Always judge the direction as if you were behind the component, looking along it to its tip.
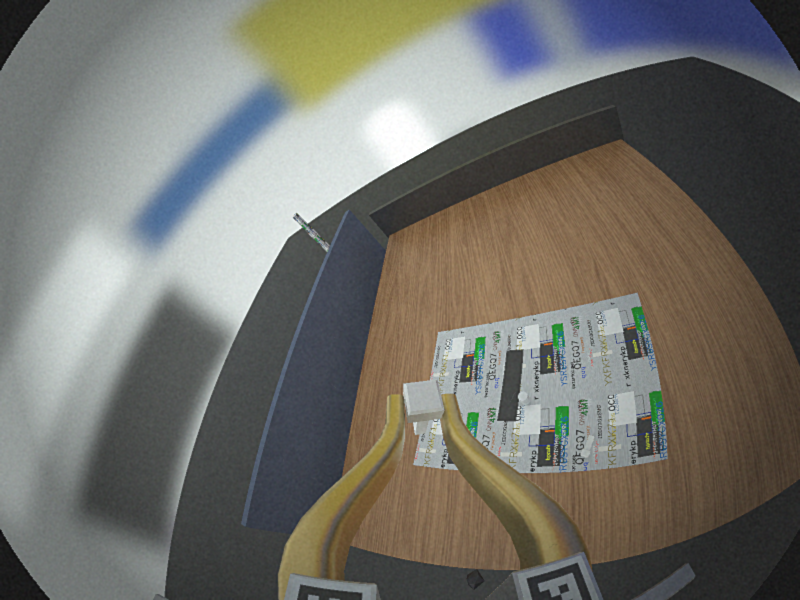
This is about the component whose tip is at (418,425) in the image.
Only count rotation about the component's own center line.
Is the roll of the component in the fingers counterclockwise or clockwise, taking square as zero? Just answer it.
Counterclockwise
